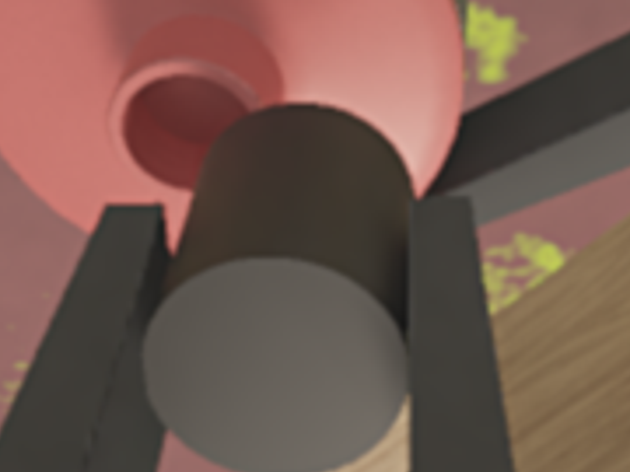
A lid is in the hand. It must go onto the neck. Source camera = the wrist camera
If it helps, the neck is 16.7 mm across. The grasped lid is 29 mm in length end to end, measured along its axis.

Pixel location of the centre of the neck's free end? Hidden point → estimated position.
(189, 134)
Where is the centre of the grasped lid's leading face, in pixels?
(306, 200)
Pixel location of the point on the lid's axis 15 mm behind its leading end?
(292, 282)
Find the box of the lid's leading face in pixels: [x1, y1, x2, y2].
[196, 99, 416, 295]
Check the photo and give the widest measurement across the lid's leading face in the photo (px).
221
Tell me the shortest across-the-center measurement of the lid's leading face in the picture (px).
193
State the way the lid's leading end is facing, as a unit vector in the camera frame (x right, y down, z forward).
[0.01, -0.50, 0.87]
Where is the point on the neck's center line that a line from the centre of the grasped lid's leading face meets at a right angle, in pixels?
(171, 188)
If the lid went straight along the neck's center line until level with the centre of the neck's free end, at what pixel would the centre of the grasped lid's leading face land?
(317, 146)
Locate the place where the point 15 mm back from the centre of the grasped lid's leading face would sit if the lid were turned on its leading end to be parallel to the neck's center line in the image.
(286, 297)
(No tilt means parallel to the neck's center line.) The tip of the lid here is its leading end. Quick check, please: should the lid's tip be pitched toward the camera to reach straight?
Yes
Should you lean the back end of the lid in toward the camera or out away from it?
away
